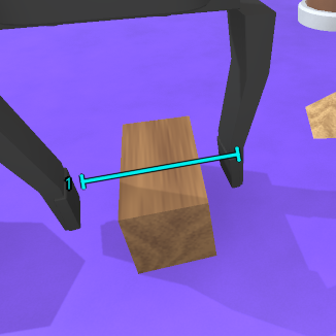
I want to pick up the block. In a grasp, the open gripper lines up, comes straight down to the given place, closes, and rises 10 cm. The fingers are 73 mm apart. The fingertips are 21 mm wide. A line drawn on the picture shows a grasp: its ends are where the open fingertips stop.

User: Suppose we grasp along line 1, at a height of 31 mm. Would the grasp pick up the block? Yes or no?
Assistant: Yes
